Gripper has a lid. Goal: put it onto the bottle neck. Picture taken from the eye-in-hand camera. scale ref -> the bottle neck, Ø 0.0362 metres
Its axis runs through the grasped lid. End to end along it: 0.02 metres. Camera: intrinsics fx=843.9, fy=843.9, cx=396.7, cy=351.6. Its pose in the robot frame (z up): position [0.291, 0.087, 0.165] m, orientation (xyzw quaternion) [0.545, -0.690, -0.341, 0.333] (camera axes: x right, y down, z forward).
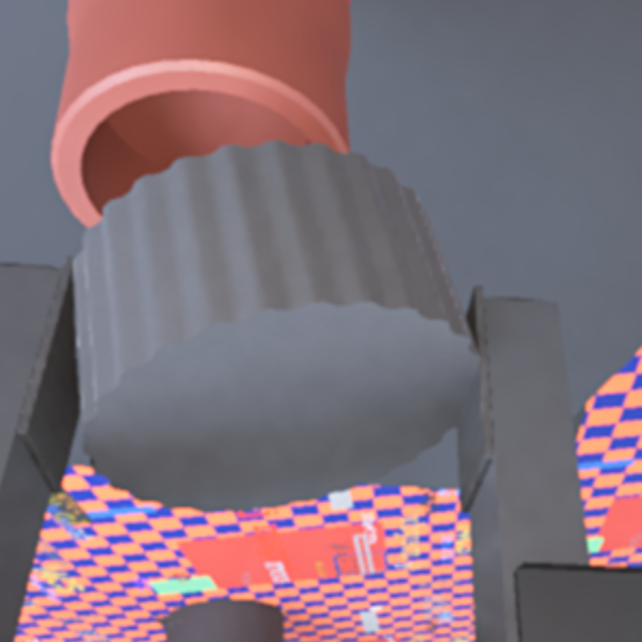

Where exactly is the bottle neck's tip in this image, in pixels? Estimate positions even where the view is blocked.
(206, 186)
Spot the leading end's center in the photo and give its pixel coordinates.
(260, 276)
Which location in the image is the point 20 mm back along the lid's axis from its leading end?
(292, 421)
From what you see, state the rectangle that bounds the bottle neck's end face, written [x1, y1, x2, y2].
[58, 71, 346, 273]
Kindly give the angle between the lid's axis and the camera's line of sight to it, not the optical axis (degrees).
51.3 deg
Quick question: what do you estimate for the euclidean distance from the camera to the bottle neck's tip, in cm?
10.9 cm
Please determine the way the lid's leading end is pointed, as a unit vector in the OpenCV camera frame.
[-0.25, -0.82, 0.52]
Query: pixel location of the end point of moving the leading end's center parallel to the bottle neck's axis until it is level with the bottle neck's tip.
(260, 195)
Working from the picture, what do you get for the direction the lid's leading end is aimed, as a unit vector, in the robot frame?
[0.04, 0.16, -0.99]
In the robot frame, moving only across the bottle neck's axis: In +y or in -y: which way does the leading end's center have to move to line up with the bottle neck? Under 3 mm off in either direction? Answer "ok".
+y
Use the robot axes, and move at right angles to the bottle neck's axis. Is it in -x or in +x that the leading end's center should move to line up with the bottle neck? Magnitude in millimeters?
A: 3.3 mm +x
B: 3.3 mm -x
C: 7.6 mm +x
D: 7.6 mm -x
A
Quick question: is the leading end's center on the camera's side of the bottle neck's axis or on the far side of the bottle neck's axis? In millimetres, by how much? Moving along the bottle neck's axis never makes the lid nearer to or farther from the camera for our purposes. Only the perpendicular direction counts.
far side, 1.1 mm
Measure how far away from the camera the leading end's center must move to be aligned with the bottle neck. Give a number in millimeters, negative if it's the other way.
-1.1
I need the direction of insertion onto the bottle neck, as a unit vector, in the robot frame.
[0.00, 0.00, -1.00]
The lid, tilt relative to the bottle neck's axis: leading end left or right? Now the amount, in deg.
left, 9.5 deg
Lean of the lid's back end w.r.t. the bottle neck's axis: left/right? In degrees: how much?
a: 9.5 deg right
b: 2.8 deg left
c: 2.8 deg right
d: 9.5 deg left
a
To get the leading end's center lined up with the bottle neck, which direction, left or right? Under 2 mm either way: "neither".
left
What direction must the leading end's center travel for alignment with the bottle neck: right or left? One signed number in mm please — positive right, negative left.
-6.7
